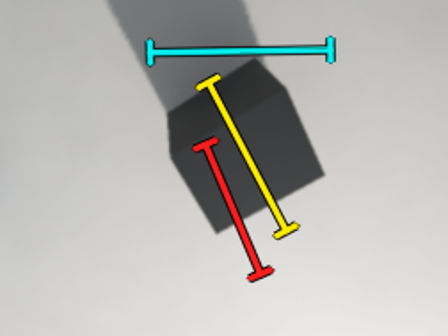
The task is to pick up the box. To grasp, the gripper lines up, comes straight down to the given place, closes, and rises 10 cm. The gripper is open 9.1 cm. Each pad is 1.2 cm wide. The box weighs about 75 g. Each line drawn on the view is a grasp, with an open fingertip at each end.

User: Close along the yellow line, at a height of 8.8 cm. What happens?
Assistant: It's held firmly, and lifts cleanly.
